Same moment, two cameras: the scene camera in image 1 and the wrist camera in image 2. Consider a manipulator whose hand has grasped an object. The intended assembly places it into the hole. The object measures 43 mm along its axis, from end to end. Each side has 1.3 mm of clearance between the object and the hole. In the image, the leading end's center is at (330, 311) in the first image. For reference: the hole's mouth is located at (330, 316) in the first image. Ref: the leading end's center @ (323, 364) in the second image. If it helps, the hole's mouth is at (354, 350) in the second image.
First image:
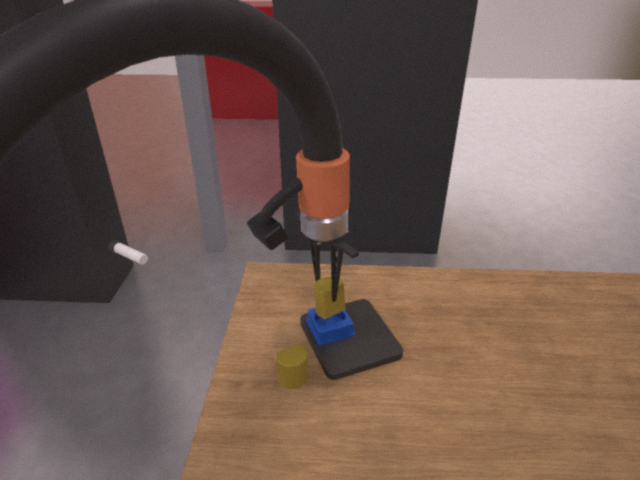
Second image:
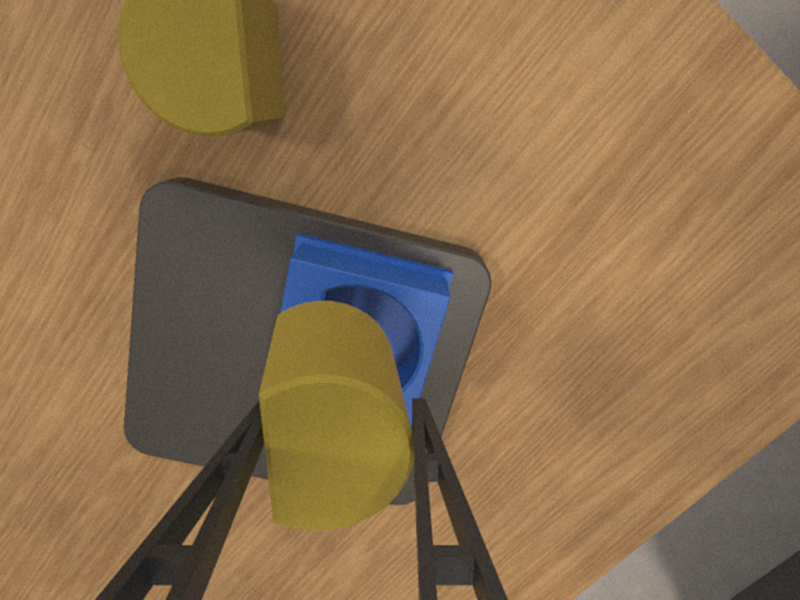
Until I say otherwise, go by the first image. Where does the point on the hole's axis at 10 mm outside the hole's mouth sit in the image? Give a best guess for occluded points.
(330, 311)

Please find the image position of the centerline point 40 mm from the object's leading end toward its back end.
(328, 286)

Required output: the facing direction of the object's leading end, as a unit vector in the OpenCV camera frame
[0.08, 0.89, 0.45]

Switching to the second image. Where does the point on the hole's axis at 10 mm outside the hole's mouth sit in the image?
(351, 364)

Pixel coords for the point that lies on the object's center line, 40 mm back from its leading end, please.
(321, 451)

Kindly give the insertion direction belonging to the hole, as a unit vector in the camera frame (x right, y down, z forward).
[0.01, -0.36, 0.93]

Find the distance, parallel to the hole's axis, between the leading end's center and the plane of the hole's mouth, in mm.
17 mm

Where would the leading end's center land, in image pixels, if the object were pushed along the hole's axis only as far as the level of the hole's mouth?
(331, 338)

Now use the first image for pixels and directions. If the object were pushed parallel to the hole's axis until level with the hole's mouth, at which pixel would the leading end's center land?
(330, 320)

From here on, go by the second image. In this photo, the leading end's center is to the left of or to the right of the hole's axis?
left

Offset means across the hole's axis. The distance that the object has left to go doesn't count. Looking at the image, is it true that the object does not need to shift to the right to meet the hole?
No

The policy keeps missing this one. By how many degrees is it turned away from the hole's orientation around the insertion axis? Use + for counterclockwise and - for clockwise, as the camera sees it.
14°

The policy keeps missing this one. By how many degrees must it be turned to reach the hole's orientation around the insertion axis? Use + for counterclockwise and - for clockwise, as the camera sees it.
-14°

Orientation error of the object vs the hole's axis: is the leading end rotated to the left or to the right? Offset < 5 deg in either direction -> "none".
left

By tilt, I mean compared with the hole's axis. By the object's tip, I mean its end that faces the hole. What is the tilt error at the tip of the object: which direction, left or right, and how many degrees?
Left, 7°

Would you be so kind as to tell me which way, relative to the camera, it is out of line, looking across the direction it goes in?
Toward the camera

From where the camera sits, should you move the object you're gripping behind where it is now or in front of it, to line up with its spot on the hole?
Behind
